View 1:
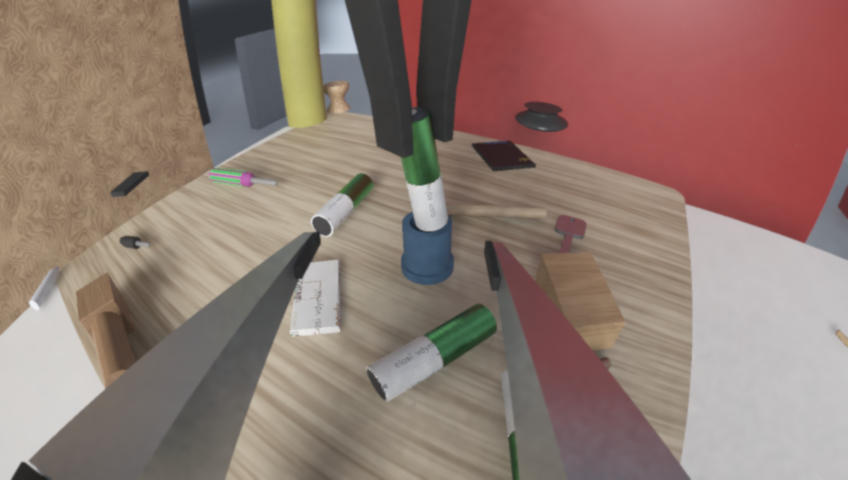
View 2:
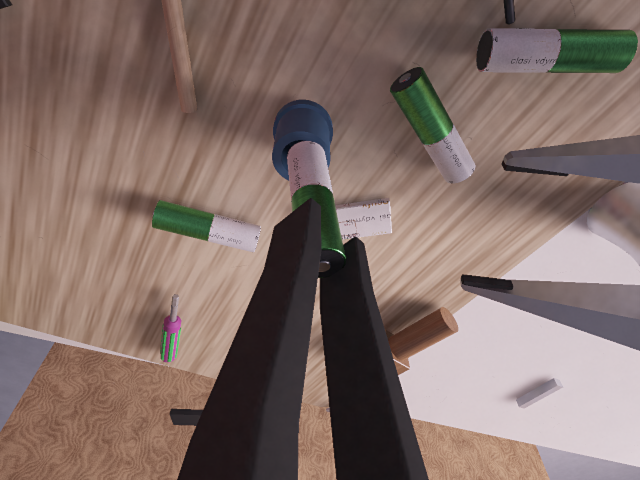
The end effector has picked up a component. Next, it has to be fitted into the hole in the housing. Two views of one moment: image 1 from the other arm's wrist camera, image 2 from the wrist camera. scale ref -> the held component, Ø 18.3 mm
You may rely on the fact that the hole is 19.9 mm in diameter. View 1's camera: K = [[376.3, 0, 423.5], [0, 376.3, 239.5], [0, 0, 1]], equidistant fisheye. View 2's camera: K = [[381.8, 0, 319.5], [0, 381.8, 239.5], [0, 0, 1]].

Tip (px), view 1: (431, 220)
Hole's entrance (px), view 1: (426, 222)
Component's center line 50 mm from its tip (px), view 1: (416, 142)
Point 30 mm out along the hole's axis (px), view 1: (426, 175)
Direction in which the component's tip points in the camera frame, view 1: [0.16, 0.71, 0.68]
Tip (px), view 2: (306, 156)
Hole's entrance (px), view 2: (301, 158)
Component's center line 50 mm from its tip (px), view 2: (317, 234)
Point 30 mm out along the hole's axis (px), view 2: (298, 193)
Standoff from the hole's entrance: 3 mm
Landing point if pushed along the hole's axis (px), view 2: (306, 153)
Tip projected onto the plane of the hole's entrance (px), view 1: (431, 224)

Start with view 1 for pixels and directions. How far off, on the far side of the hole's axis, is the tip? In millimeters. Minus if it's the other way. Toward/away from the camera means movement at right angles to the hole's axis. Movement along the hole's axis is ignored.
-3

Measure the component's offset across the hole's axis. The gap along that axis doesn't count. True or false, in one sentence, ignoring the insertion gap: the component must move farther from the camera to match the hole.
True, it must move farther from the camera.

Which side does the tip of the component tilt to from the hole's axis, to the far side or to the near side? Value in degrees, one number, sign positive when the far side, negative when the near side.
6.4

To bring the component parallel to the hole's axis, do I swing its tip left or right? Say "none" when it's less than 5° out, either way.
Left

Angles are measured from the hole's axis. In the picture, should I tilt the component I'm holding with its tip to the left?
Yes
